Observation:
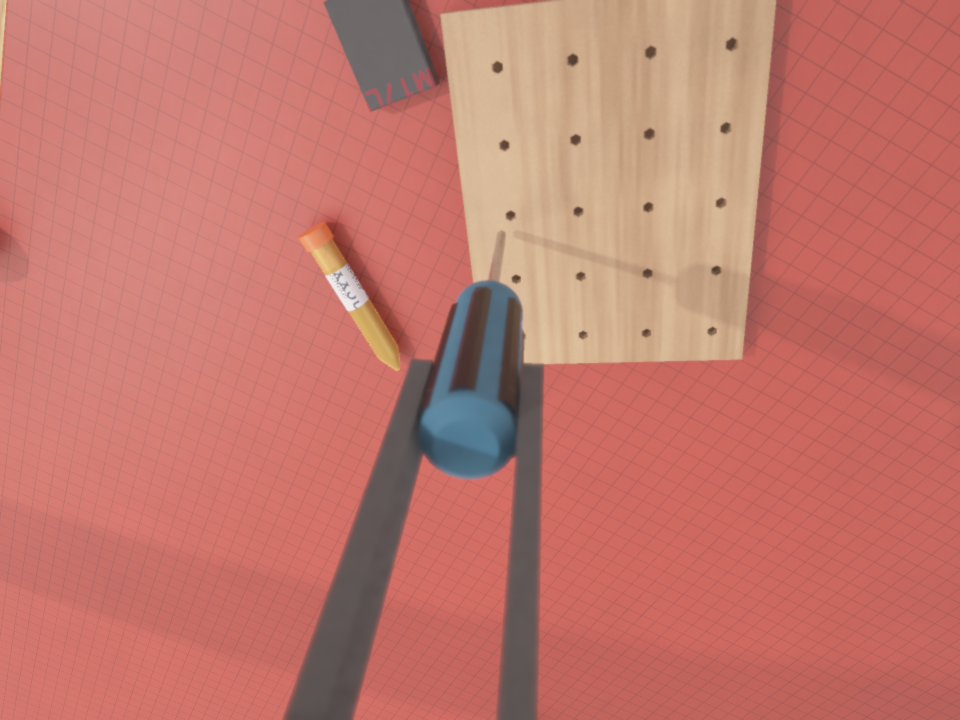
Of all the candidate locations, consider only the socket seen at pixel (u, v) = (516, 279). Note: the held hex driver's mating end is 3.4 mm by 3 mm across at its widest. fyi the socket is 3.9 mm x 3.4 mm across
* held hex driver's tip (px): [501, 234]
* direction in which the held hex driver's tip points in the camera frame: [0.07, -0.45, 0.89]
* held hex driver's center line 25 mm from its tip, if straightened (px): [492, 262]
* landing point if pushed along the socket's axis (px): [503, 228]
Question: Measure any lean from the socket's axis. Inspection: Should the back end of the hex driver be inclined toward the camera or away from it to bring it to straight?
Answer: The back end should be inclined 5° away from the camera.
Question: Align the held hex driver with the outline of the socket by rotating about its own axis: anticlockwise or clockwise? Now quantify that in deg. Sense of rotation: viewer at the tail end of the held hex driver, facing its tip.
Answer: Can't tell exactly from this view: somewhere between 12° clockwise and 16° anticlockwise. I'd look again from closer, or from another side.
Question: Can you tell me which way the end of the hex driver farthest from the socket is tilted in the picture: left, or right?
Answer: Right
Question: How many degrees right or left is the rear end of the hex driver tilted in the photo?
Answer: 3° right.
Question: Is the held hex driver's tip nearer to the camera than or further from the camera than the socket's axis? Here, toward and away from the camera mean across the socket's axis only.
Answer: nearer
